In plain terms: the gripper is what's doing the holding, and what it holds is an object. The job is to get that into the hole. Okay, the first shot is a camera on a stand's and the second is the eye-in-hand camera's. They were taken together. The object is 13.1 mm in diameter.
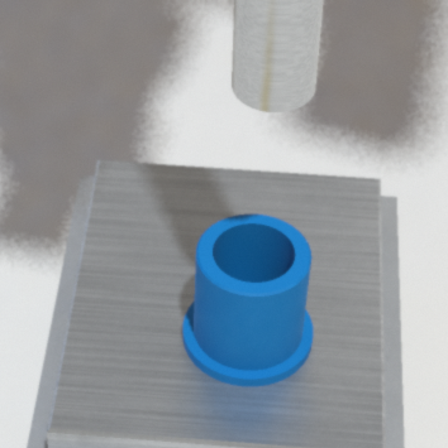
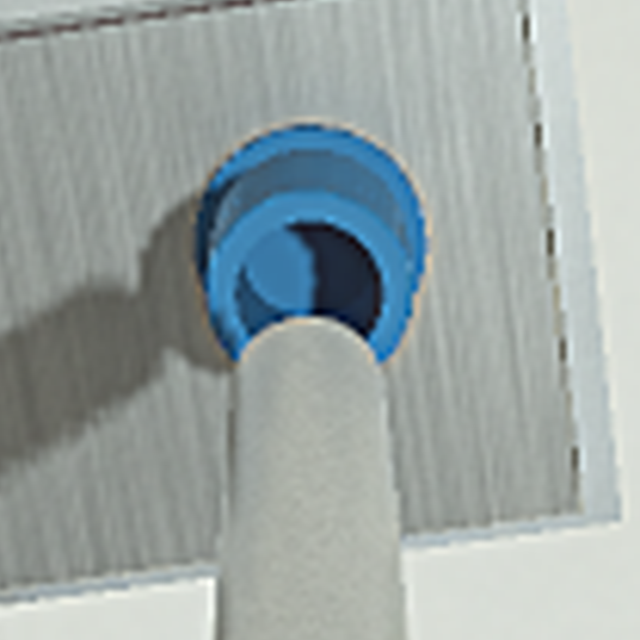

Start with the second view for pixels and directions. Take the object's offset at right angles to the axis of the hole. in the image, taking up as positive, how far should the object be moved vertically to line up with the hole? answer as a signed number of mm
-1 mm
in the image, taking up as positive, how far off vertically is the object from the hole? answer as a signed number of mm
+1 mm
